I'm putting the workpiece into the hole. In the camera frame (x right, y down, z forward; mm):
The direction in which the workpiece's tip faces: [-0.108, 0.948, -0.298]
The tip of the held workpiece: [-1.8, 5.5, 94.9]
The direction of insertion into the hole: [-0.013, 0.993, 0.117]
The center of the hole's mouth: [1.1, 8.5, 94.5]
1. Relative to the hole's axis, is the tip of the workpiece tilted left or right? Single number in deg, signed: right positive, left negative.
-6
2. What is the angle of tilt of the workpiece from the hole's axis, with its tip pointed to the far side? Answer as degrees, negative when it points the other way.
-24
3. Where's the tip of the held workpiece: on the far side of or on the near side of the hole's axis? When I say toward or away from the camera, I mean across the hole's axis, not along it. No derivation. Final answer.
Far side
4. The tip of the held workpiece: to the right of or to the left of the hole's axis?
Left
